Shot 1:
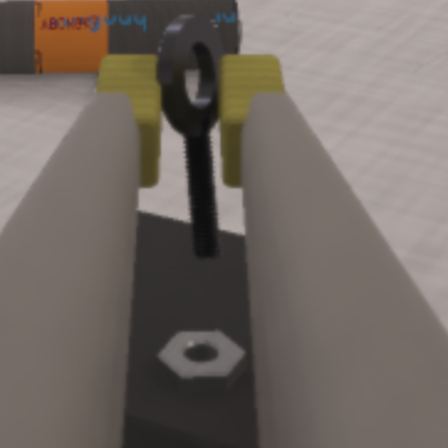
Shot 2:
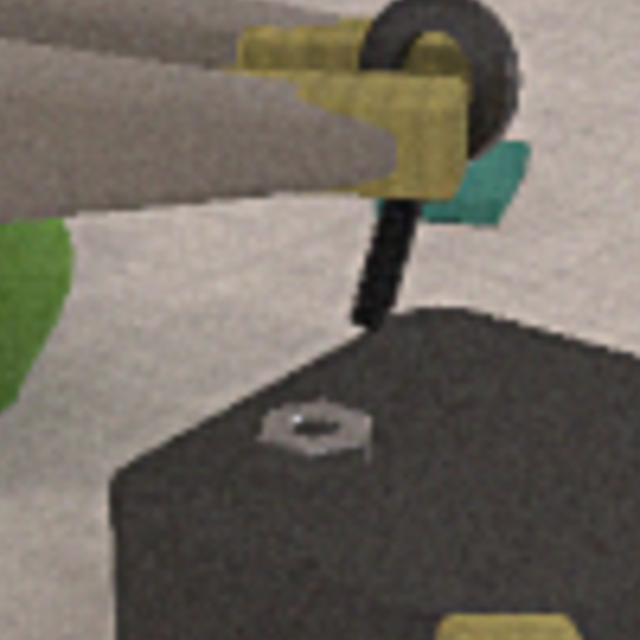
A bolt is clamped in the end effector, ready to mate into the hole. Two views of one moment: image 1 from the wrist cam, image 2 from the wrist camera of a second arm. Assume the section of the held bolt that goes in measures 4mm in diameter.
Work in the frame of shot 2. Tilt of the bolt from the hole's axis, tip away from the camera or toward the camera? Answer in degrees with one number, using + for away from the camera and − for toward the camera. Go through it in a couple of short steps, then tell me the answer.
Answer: If it were straight, the bolt would be seen about 66° from end-on
It's seen about 69° from end-on
Its top leans 69 - 66 = 3° away from the camera, so its tip points toward the camera
Answer: -3
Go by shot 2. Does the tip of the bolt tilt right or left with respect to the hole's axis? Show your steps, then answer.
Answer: Tip at (367, 324)
30 mm back along its center line: (456, 15)
If it were straight, that would be at (365, 9)
The difference has a component of 91.3 px right
At about 11.55 px/mm, that's 91.3 / 11.55 = 7.9 mm
Its top leans asin(7.9 / 30) = 15° that way, so its tip points left
Answer: left
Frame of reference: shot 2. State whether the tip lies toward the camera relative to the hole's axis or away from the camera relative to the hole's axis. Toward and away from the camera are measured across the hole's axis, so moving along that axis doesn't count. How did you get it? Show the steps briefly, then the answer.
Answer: Shot 2: tip at (367, 324), hole at (314, 425)
Shot 1: tip at (207, 255), hole at (201, 351)
Let g be the gap along the axis, d the offset away from shot 2's camera, and s the offset to the right in shot 2
s ≈ 5.0 mm
In shot 2 it looks 9.1 mm out along the axis: 0.9 g + 0.43 d = 9.1
In shot 1 it looks 0.7 mm across the axis (right is positive): -0.98 d - 0.2 s = 0.7
Solving: g = 10.9 mm, d = -1.7 mm
Answer: toward
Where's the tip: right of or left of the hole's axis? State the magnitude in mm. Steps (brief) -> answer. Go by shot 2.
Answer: Tip at (367, 324), hole at (314, 425)
Gap along the axis ≈ 11.0 mm
Pushed straight in, it lands at (368, 432)
Its miss has a component of 54.4 px right
Scale that way ≈ 10.78 px/mm
Offset = 54.4 / 10.78 = 5.0 mm
Answer: right, 5.0 mm
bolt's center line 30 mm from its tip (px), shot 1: (188, 30)
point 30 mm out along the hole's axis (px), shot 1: (201, 140)
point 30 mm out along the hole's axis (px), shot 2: (309, 122)
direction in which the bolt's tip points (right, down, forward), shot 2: [-0.21, 0.89, 0.41]
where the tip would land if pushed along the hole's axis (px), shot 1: (206, 329)
